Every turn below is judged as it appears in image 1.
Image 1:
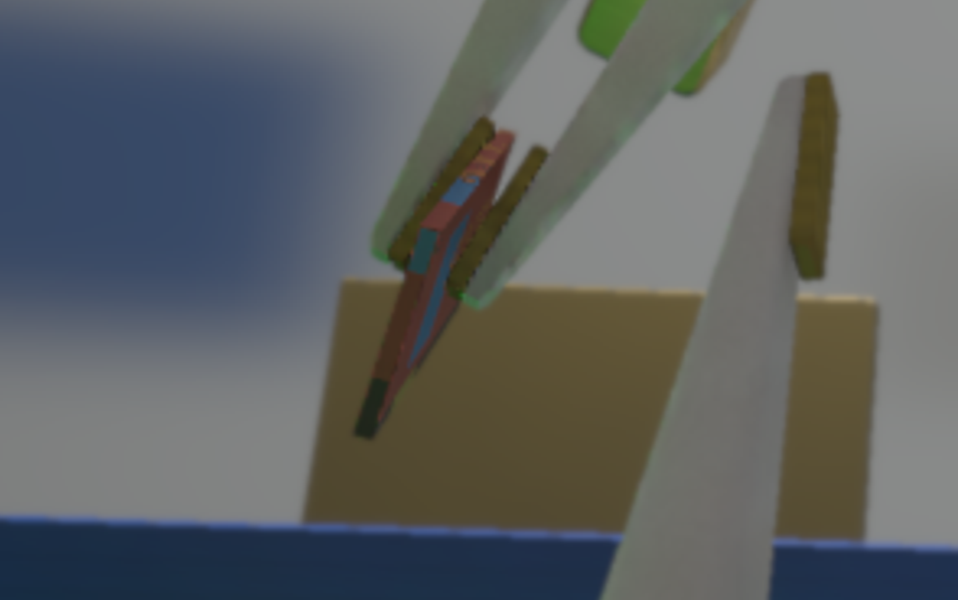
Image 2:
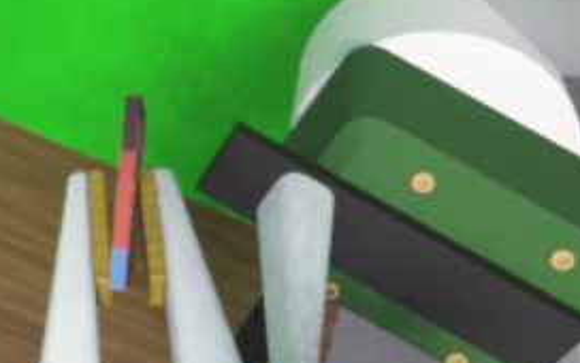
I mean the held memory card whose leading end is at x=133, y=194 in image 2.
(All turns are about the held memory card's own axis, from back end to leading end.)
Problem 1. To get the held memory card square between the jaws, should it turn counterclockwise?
No
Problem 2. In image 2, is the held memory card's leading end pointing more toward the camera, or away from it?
Away
